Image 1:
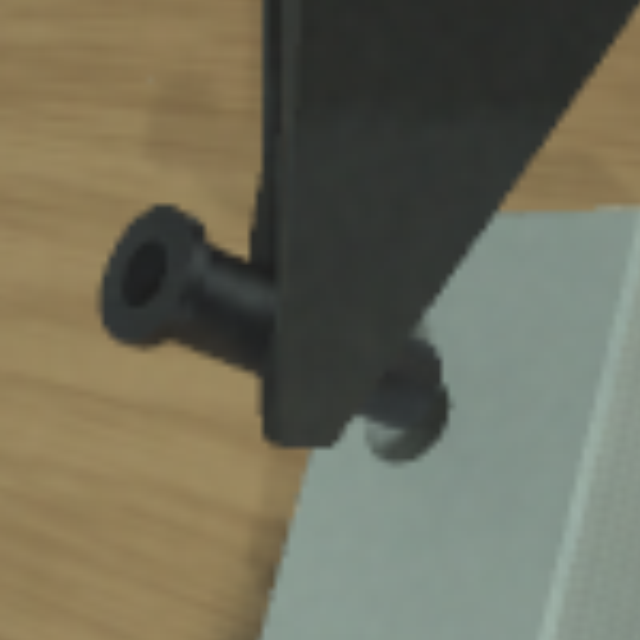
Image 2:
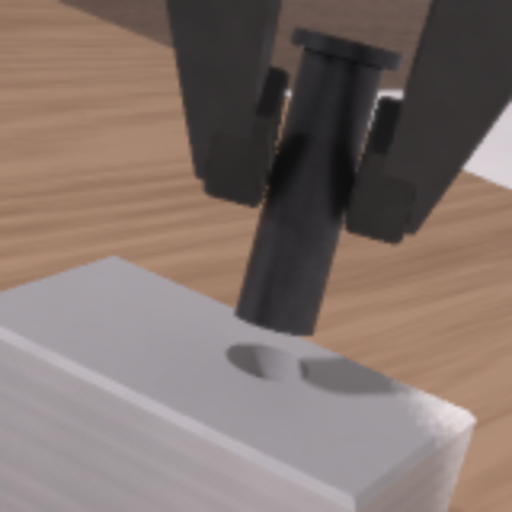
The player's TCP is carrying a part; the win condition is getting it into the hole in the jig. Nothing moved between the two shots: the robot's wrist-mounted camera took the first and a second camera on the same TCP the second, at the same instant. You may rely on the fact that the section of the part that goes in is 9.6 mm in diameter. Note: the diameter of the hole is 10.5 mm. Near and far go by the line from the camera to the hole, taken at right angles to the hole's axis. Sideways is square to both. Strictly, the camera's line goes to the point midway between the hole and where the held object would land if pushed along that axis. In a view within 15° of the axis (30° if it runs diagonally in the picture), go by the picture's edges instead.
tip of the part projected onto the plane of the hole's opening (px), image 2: [260, 374]

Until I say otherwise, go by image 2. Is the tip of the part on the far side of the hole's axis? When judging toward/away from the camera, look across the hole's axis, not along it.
no

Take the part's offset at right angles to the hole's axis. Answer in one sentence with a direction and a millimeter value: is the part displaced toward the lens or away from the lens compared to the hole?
It is displaced 4.1 mm toward the lens.
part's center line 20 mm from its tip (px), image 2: [317, 158]
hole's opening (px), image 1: [406, 416]
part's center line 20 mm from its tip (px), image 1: [258, 321]
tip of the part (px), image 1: [405, 383]
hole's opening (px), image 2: [267, 362]
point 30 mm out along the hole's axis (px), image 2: [328, 127]
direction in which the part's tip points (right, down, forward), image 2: [-0.24, 0.96, 0.16]
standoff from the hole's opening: 6.6 mm
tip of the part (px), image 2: [273, 323]
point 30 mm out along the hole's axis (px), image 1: [232, 303]
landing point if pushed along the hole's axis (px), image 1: [440, 406]

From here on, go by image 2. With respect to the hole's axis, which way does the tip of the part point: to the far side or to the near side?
near side

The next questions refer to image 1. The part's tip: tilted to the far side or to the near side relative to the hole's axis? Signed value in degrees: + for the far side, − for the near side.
-8

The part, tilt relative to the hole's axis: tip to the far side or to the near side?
near side

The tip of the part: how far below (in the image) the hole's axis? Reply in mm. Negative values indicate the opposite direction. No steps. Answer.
-2.7

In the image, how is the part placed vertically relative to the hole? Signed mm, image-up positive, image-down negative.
+2.7 mm
